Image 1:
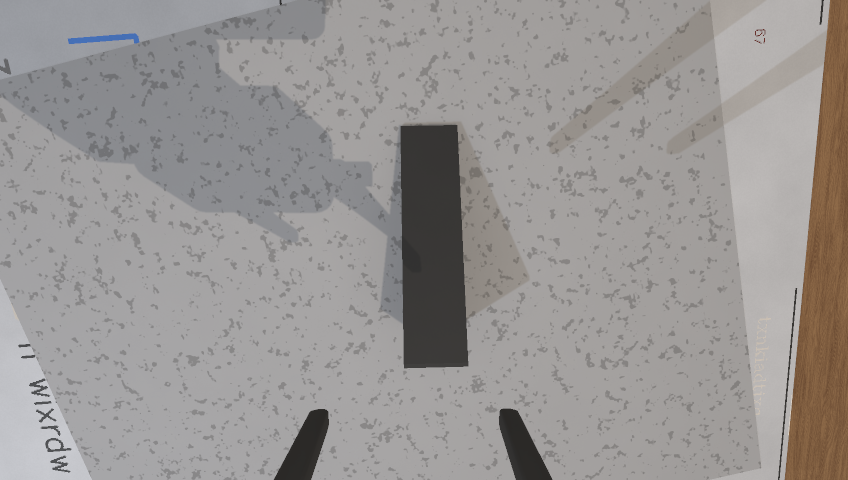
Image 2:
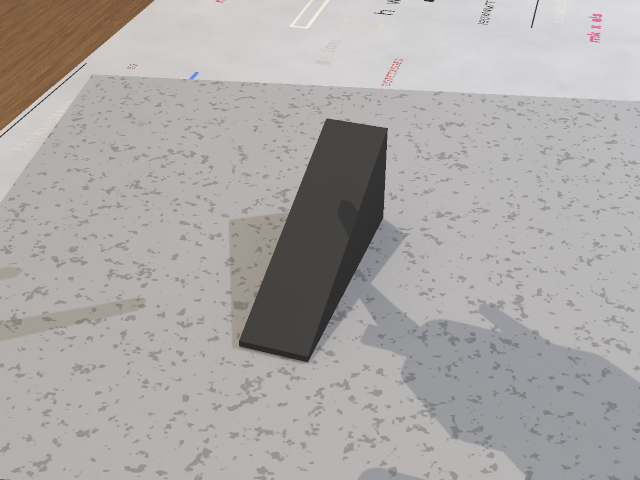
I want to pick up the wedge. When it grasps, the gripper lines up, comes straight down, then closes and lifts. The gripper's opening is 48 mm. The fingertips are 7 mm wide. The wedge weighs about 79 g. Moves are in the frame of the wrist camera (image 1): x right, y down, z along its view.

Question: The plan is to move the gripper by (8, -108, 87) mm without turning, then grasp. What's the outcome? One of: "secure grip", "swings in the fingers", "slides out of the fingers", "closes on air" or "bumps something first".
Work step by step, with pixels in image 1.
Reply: Open fingertips: (384, 120) and (482, 121)
Their height above the table: 16 mm
Way in: clear.
Between the pads: nothing. They close 12 mm short of it.
Answer: closes on air
